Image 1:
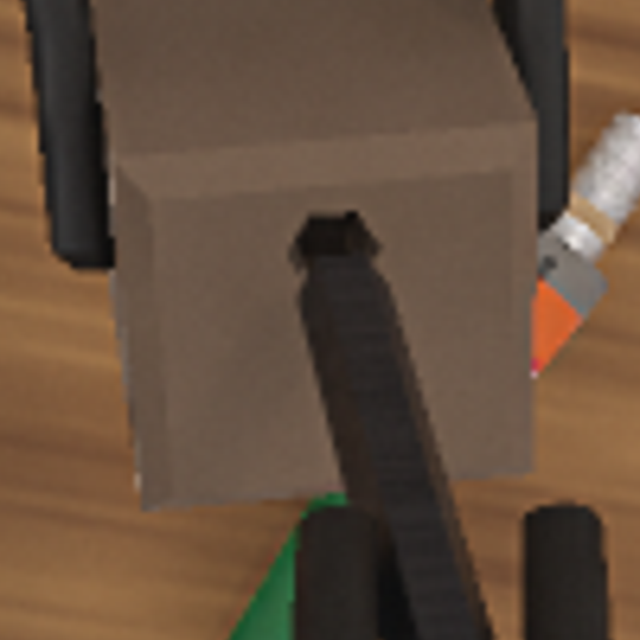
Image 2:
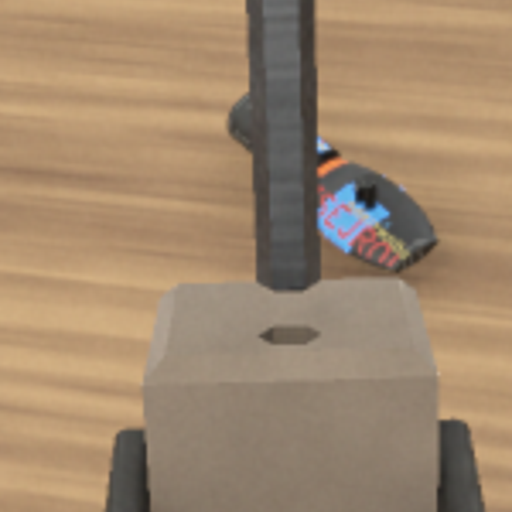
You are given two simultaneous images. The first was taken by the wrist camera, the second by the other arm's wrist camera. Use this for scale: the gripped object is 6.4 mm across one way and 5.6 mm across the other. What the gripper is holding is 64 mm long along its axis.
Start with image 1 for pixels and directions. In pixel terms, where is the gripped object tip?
(342, 289)
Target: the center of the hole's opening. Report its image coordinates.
(333, 251)
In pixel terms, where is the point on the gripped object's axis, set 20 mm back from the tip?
(384, 443)
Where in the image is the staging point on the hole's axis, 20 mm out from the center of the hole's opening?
(374, 399)
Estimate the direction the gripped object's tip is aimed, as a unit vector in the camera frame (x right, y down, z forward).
[-0.14, -0.62, 0.77]
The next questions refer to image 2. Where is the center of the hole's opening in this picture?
(289, 335)
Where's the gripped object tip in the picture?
(288, 284)
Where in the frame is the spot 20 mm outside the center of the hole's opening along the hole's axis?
(283, 138)
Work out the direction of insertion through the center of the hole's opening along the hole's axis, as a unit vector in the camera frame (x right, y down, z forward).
[0.02, 0.90, 0.43]
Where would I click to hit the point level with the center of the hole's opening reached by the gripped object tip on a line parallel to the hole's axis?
(290, 334)
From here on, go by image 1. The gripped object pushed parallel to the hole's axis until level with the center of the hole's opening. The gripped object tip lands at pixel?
(332, 252)
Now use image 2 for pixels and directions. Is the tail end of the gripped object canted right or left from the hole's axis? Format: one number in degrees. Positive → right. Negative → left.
0
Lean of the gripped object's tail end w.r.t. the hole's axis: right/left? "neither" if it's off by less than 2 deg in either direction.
neither
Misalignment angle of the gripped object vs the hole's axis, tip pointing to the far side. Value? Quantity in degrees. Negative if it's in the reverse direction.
0
